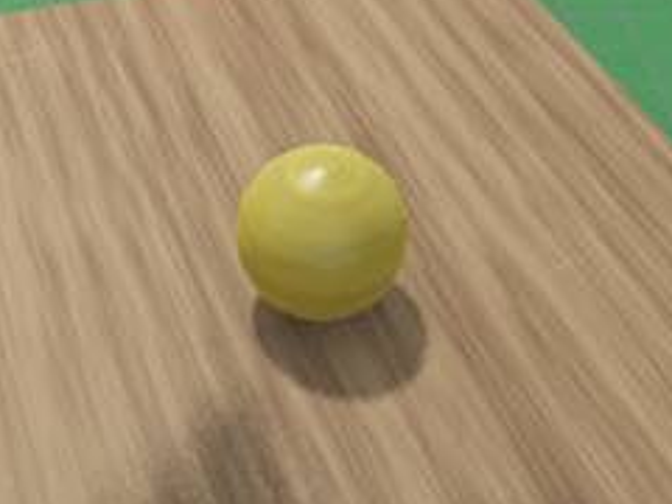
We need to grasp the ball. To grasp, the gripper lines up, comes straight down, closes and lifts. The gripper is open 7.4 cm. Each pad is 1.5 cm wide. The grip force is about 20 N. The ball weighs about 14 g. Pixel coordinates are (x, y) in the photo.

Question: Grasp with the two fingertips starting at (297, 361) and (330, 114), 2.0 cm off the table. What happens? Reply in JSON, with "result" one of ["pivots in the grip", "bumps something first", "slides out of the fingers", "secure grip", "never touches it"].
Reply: {"result": "secure grip"}
